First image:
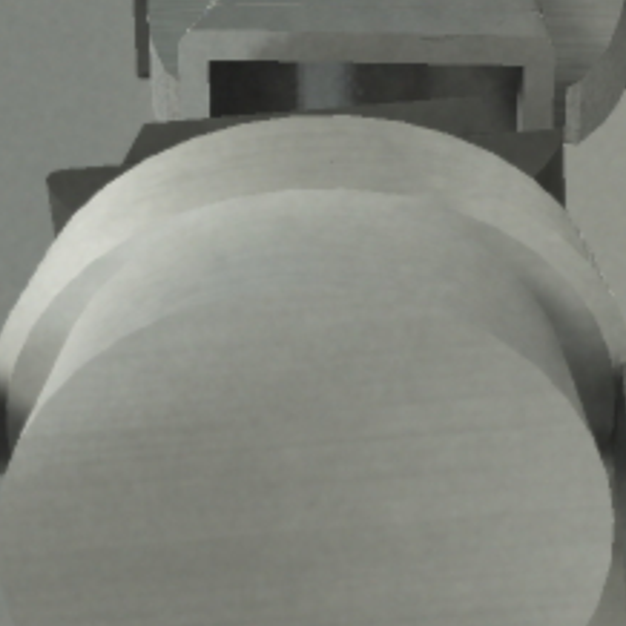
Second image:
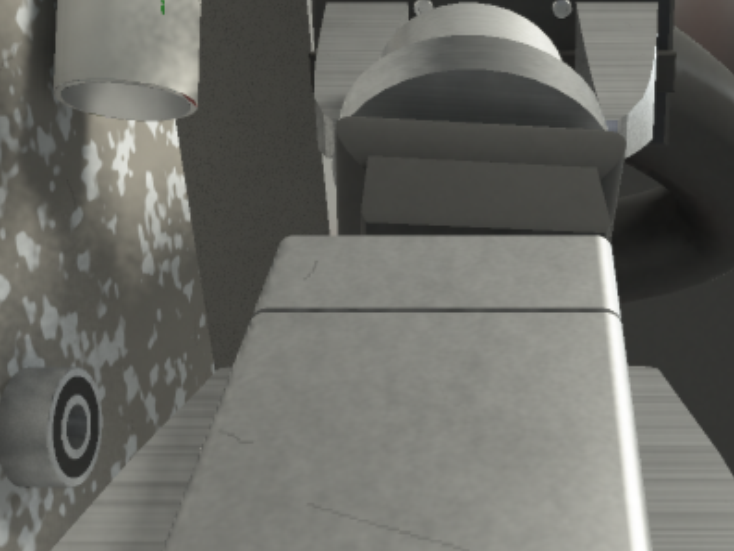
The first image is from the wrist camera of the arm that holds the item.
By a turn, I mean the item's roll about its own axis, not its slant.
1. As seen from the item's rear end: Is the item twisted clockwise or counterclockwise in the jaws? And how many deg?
5.1 deg counterclockwise
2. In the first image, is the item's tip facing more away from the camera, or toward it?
Away
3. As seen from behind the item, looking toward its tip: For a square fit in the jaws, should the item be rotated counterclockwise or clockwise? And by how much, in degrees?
5.1 deg clockwise
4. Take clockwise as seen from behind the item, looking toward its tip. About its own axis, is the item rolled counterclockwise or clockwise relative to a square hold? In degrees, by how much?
5.1 deg counterclockwise
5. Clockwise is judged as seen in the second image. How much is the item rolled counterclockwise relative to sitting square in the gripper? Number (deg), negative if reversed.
-5.1
